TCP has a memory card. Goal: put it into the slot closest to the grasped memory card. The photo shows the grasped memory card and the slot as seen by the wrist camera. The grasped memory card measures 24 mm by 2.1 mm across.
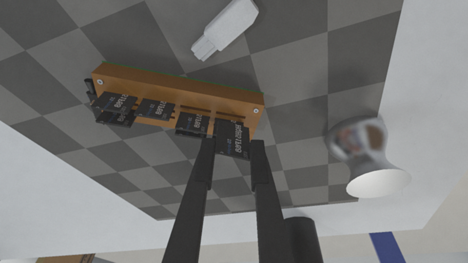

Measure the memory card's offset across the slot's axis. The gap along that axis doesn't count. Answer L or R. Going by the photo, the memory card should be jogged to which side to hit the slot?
L

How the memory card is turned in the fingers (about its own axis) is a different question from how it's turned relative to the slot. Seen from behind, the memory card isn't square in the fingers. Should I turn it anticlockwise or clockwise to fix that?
anticlockwise

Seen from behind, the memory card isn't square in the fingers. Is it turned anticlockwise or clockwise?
clockwise

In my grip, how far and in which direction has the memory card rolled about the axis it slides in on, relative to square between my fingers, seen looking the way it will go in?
16° clockwise

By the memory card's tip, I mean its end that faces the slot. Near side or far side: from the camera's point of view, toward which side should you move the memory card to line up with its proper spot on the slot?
Far side

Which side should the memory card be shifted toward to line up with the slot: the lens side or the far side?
the far side

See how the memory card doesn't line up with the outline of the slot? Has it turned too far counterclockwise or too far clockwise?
clockwise

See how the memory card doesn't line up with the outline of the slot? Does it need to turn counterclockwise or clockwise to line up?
counterclockwise
